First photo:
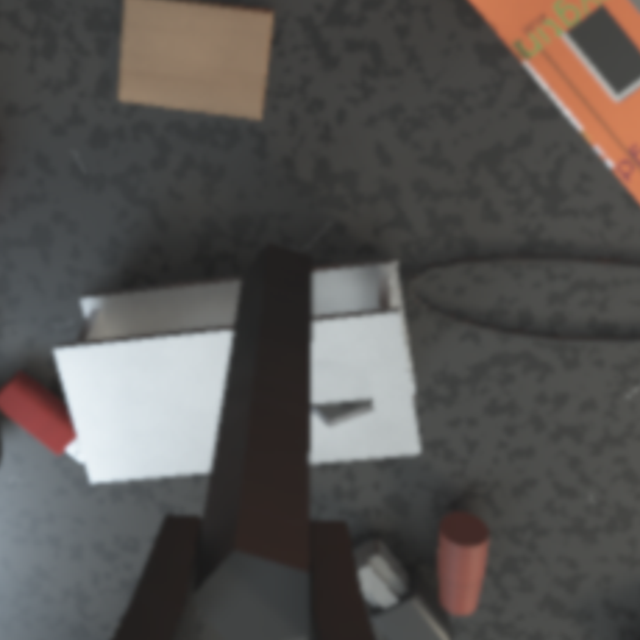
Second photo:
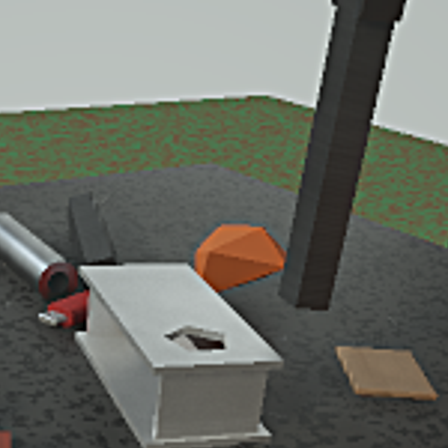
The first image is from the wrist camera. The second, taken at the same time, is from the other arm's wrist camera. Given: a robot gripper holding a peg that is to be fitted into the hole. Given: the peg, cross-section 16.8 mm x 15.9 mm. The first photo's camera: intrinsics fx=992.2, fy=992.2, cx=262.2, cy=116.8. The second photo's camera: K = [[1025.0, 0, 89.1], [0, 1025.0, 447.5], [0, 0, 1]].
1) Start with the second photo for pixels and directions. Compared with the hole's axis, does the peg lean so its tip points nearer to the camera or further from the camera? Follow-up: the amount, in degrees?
further, 2°

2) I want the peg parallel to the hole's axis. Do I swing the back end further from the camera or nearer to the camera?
further

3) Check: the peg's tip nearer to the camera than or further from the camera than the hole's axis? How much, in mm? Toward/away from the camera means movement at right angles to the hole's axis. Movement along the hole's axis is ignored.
further, 22.1 mm

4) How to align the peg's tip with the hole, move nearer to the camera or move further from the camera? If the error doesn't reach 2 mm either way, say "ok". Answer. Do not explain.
nearer

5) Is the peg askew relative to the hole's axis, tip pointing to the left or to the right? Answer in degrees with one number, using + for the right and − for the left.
-2

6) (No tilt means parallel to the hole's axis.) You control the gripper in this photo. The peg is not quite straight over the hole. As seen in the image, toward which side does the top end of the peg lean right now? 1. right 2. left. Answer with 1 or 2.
1

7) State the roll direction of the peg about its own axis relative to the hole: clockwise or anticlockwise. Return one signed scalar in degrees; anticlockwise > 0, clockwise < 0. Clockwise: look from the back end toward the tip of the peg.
-10
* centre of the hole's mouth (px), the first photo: [336, 392]
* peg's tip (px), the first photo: [280, 277]
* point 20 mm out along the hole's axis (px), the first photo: [334, 445]
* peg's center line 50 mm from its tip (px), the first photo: [270, 408]
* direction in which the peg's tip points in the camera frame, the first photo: [0.05, -0.31, 0.95]
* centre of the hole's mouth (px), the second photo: [198, 339]
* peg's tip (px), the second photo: [305, 300]
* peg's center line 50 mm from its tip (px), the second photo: [341, 138]
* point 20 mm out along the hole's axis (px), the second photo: [206, 275]
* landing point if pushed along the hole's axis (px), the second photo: [301, 326]
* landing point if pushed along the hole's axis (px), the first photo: [283, 259]

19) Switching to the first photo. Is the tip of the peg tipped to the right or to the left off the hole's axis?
left

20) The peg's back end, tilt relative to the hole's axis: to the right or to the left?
right
